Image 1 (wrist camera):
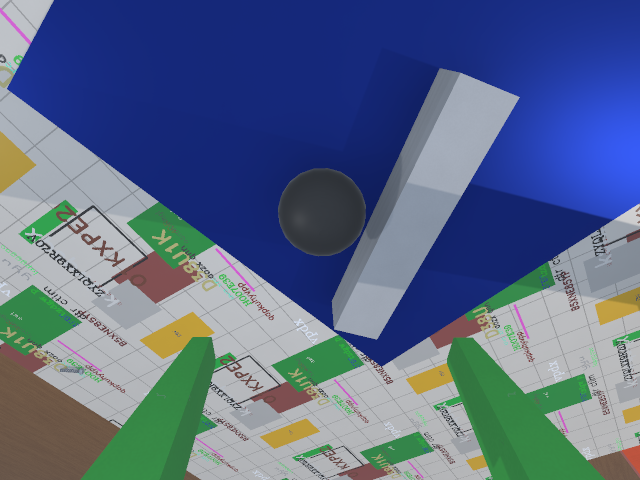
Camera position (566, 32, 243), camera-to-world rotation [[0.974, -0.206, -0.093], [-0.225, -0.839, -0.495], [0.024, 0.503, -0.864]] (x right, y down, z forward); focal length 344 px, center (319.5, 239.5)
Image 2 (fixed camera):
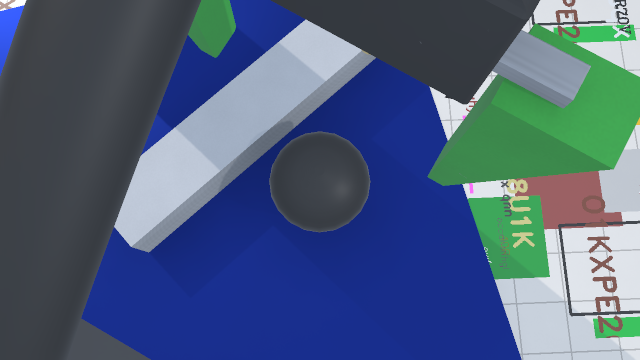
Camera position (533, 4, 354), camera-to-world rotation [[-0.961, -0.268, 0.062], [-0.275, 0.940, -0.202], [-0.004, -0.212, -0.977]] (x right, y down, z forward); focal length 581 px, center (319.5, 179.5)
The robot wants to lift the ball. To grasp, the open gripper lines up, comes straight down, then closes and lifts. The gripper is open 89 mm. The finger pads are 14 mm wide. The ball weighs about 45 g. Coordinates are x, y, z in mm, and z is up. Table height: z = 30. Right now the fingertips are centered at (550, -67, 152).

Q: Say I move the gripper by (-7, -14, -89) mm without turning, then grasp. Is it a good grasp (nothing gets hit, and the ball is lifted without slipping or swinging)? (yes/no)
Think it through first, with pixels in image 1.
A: Open fingertips: (246, 253) and (390, 255)
Their height above the table: 33 mm
Way in: clear.
The fingers overlap it by 11 mm from their tips.
They meet a corner or a slope.
That's too steep for friction to hold.
Answer: no

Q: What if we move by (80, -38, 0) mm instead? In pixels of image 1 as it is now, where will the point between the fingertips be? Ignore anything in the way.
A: (543, 377)

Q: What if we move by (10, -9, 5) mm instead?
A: (366, 372)

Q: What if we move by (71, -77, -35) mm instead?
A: (483, 372)

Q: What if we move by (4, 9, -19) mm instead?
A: (335, 295)
